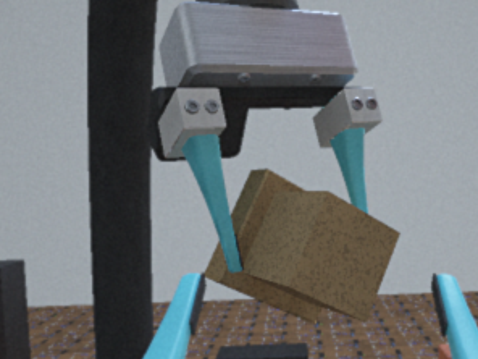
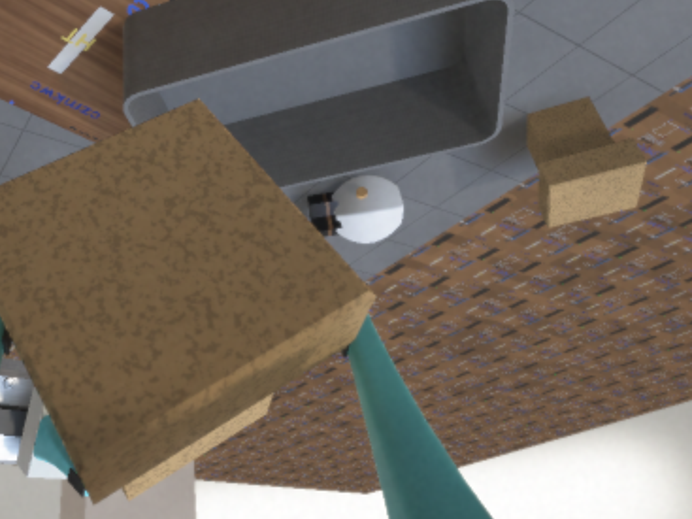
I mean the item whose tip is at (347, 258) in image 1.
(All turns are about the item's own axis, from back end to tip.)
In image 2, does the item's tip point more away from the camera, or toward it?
away
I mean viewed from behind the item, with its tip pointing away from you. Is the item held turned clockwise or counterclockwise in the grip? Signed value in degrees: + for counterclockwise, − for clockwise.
32
